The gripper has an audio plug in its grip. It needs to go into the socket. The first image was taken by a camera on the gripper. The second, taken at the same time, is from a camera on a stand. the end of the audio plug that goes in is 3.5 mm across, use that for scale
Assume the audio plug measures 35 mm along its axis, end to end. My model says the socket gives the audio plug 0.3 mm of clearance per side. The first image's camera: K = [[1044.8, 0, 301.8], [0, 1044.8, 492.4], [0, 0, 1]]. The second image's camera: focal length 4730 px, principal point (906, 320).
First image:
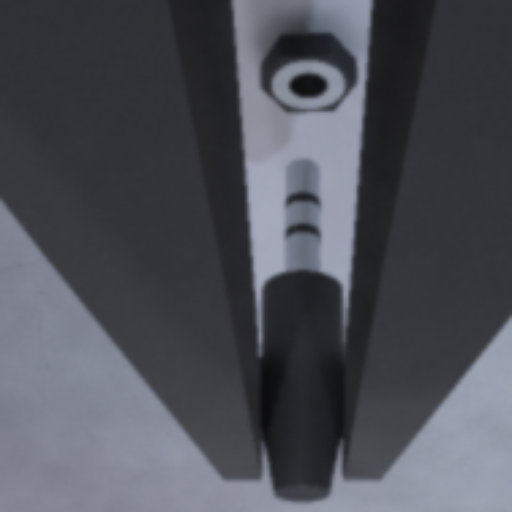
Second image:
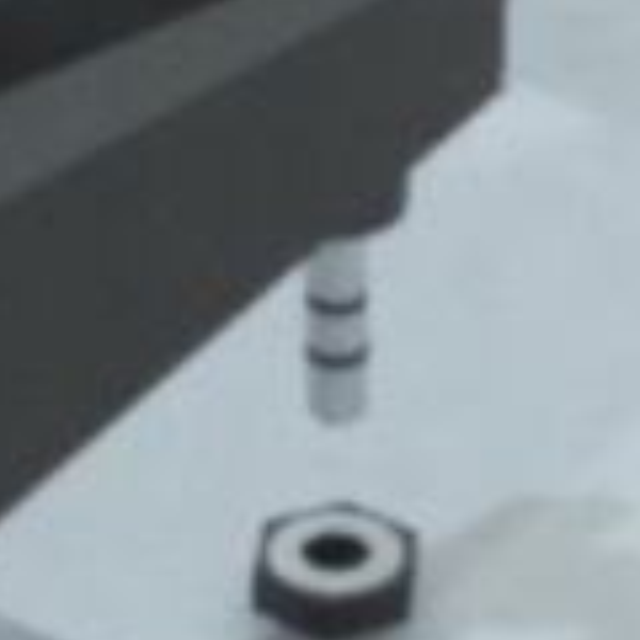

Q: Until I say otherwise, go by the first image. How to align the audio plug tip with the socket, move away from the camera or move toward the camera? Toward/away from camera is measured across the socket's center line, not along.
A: away
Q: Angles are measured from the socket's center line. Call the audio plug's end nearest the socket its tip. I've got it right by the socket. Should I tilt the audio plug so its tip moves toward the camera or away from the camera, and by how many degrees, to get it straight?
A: Tip toward the camera, 2°
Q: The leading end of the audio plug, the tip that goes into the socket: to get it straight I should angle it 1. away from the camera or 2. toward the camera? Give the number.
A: 2
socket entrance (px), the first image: (308, 85)
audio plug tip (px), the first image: (302, 165)
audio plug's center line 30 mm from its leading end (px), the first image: (302, 446)
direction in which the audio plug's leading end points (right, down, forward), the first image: [0.00, -0.95, 0.30]
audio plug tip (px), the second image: (337, 414)
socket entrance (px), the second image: (335, 552)
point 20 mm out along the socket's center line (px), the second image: (339, 252)
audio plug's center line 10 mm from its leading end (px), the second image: (336, 263)
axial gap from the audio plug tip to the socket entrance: 10 mm
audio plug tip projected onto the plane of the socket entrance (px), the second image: (335, 561)
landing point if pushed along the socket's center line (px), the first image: (302, 81)
